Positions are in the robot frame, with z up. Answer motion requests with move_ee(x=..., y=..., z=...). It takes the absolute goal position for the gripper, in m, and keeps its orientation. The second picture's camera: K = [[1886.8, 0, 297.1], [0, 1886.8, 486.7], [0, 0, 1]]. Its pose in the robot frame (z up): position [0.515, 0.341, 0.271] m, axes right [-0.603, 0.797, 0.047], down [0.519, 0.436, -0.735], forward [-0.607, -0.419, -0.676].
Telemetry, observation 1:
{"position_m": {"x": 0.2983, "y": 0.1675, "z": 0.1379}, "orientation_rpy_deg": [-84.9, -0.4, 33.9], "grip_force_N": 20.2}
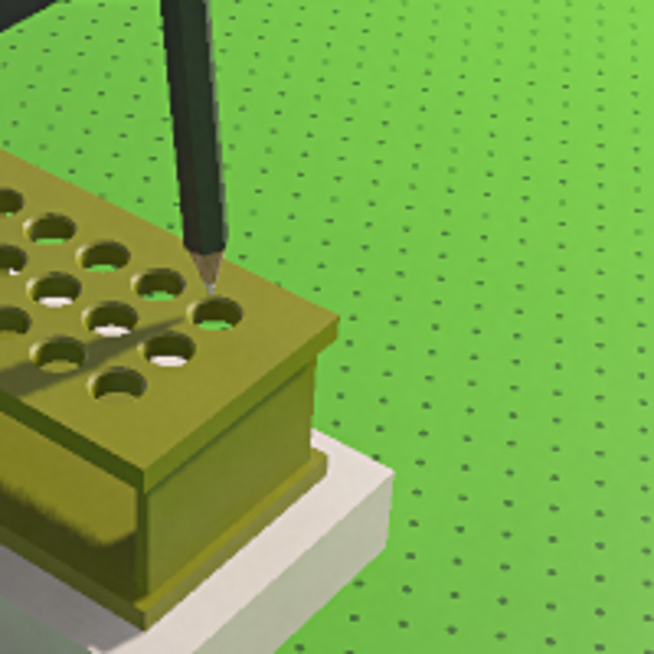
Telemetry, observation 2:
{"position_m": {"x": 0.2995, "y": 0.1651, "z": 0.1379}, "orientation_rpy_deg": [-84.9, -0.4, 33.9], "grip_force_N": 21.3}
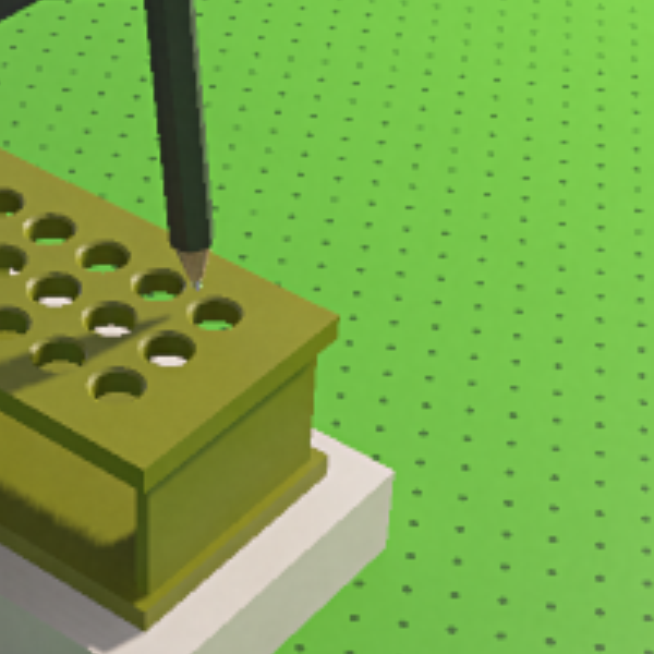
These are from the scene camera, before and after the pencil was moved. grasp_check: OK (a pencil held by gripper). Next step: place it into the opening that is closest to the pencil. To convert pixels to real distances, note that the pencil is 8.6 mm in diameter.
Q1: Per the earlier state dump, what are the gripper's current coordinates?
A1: {"x": 0.2995, "y": 0.1651, "z": 0.1379}
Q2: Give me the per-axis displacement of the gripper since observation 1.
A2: {"x": 0.0012, "y": -0.0024, "z": 0.0000}
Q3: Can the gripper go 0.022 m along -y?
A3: move_ee(x=0.2995, y=0.1431, z=0.1379)
